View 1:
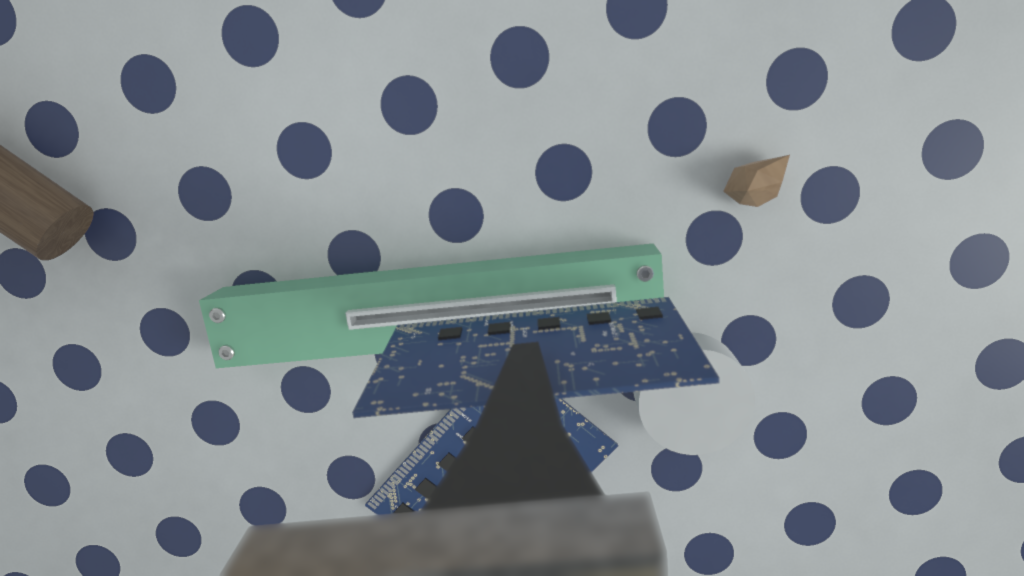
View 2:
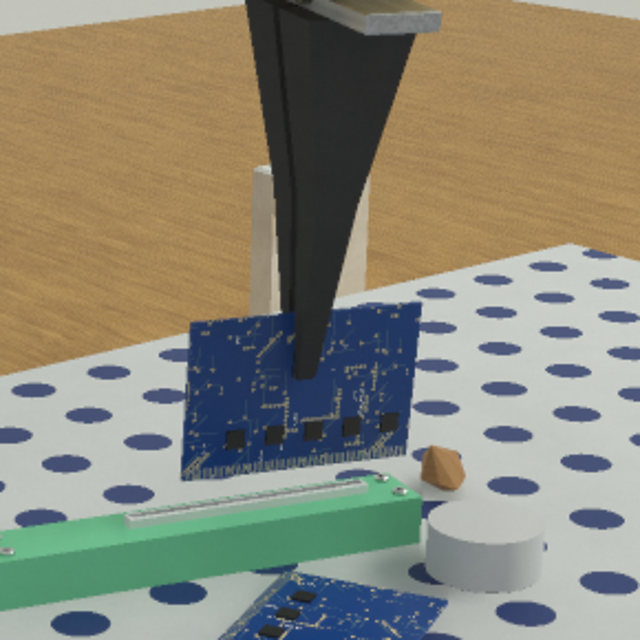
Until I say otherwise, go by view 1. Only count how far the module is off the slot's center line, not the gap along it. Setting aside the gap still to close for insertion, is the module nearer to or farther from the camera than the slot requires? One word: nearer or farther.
nearer
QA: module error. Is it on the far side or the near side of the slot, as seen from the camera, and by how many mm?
Near side, 5.2 mm
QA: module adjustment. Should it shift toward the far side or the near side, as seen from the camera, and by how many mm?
Far side, 5.2 mm
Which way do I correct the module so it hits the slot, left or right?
left
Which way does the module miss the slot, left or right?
right
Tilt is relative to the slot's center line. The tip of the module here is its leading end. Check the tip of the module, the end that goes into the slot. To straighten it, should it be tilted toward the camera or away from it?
Away from it
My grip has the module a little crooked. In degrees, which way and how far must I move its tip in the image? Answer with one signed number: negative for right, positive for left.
-3°
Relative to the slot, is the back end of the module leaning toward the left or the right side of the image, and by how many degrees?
Toward the right side, 3 degrees
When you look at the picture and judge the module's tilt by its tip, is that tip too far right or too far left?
The tip is too far left.
